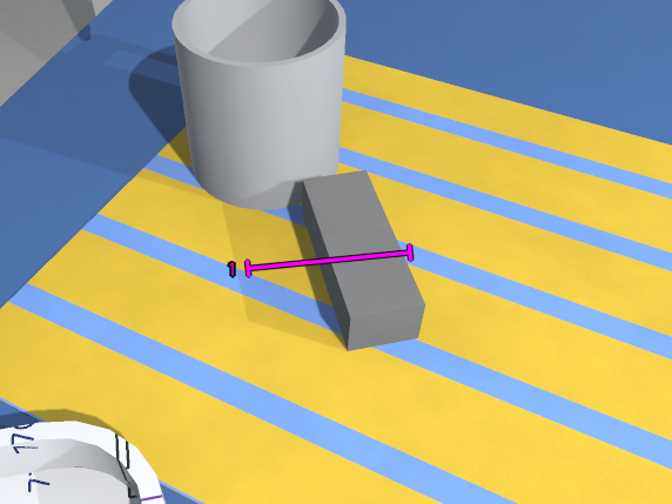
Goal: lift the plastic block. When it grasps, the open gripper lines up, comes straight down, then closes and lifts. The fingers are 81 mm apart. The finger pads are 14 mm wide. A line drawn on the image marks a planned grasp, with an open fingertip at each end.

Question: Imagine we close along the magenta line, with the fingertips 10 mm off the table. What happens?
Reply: It's held firmly, and lifts cleanly.
